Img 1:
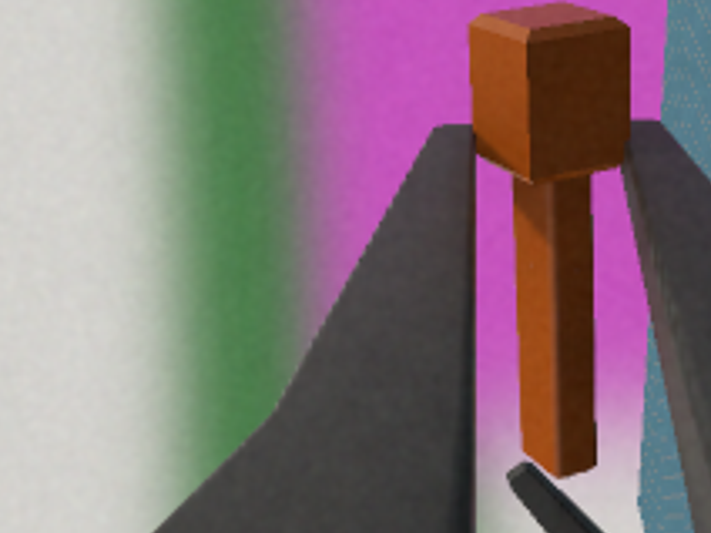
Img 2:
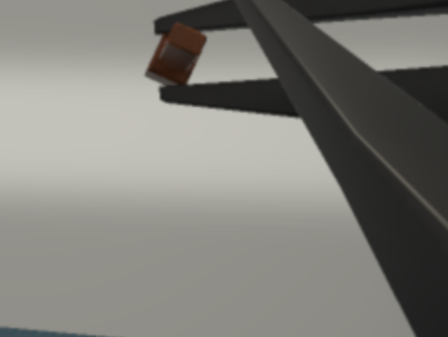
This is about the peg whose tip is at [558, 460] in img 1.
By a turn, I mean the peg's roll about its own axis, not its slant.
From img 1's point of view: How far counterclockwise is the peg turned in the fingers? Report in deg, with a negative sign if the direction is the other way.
28.6
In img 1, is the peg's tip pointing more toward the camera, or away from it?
away
